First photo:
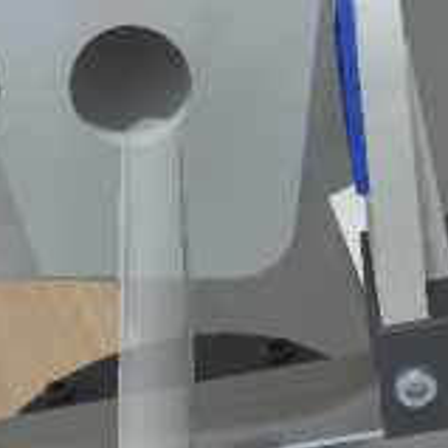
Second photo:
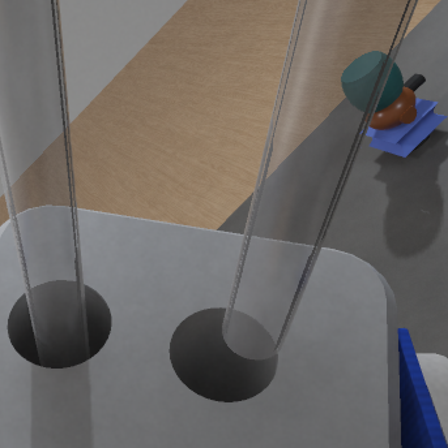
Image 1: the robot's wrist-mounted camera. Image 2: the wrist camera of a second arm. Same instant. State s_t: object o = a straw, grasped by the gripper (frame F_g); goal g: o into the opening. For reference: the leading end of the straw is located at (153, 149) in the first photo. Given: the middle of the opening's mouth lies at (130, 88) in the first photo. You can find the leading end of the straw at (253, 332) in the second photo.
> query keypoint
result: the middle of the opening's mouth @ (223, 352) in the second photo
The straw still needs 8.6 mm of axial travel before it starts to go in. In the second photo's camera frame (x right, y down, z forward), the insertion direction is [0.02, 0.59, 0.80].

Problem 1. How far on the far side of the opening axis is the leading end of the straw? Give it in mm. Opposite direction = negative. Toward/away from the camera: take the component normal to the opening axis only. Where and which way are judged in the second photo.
-1.6
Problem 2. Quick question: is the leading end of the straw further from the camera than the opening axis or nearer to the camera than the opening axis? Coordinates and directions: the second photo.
Nearer
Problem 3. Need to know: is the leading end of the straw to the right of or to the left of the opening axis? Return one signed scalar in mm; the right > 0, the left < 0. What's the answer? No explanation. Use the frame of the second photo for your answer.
2.7
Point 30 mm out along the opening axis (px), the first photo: (127, 256)
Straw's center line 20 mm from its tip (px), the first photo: (155, 264)
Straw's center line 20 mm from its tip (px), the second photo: (291, 210)
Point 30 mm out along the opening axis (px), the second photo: (264, 178)
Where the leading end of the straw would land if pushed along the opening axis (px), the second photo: (242, 369)
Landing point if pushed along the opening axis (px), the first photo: (153, 104)
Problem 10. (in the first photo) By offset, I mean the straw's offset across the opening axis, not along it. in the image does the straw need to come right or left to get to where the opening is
left
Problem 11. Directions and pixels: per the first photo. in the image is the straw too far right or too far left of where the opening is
too far right
